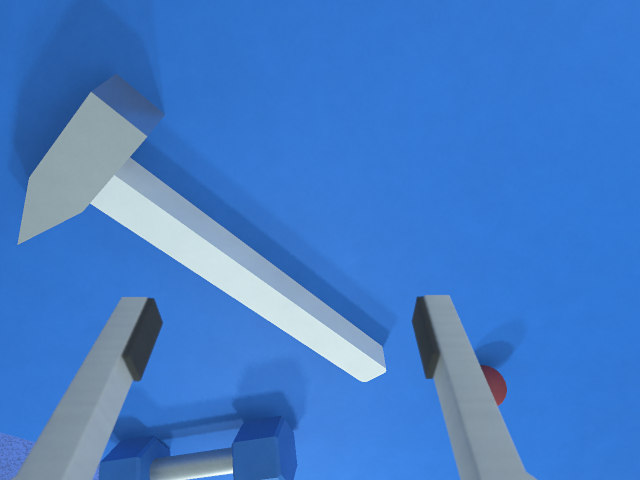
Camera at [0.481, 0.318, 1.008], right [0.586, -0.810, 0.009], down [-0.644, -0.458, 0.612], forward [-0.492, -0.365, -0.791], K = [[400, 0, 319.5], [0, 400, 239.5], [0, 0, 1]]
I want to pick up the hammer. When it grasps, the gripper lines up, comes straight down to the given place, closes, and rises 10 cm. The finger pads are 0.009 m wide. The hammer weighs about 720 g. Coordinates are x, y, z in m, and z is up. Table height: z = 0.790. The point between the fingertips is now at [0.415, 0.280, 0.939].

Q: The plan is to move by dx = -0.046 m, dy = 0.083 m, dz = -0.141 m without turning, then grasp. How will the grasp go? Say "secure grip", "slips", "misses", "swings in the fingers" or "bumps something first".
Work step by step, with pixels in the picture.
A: Open fingertips: [54, 88] and [180, 88]
Their height above the table: 0.009 m
Way in: clear.
The fingers overlap it by 0.021 m from their tips.
They meet a corner or a slope.
That's too steep for friction to hold.
Answer: slips

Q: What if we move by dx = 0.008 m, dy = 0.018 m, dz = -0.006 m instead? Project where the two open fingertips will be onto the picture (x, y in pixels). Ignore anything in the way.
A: [108, 243] and [377, 242]

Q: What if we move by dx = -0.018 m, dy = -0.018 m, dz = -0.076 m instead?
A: [235, 218] and [380, 218]

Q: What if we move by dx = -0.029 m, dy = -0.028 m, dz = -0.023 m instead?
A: [223, 338] and [402, 337]

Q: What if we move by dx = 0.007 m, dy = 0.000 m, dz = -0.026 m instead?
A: [196, 230] and [413, 229]

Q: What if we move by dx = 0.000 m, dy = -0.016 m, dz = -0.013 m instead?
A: [224, 296] and [443, 295]

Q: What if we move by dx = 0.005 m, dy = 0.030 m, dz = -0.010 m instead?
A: [59, 216] and [328, 214]

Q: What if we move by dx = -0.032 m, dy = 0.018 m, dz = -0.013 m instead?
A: [75, 313] and [289, 312]
